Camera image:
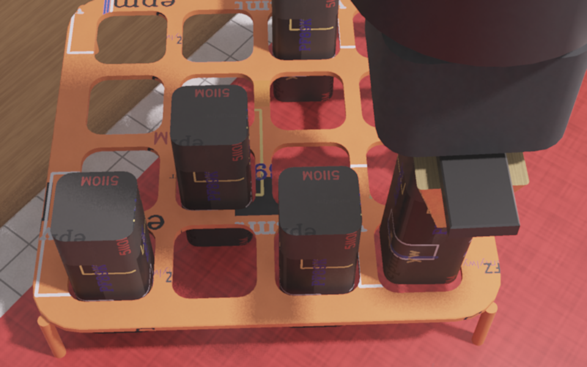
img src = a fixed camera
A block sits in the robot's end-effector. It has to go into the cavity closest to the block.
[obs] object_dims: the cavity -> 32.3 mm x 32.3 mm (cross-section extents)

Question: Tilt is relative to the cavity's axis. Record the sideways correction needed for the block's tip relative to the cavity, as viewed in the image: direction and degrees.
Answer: Right, 3°
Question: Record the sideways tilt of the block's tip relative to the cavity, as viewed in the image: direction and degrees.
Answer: Left, 3°
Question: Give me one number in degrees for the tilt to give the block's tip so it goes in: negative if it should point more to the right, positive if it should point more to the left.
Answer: -3°
